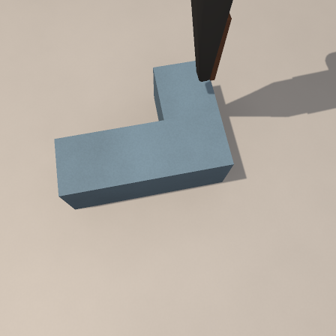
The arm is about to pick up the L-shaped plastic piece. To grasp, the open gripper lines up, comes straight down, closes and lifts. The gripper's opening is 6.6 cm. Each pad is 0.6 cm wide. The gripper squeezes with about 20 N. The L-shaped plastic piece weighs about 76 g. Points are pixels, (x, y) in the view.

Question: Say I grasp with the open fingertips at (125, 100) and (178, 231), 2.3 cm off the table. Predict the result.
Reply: It's held firmly, and lifts cleanly.
